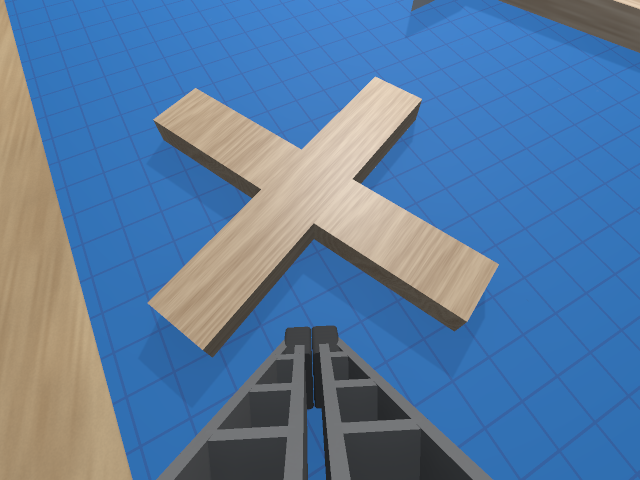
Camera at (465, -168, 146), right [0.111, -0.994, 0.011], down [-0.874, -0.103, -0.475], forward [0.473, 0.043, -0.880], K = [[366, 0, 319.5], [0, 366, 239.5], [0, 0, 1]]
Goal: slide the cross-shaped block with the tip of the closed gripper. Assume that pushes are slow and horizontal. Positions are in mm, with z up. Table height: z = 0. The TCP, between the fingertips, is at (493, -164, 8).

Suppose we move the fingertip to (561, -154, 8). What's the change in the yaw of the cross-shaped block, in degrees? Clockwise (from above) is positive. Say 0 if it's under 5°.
0

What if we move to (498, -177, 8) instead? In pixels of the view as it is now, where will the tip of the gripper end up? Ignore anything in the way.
(349, 342)

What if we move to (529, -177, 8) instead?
(354, 266)

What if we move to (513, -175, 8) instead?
(346, 304)

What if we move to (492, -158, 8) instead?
(295, 351)

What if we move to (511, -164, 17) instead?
(317, 295)
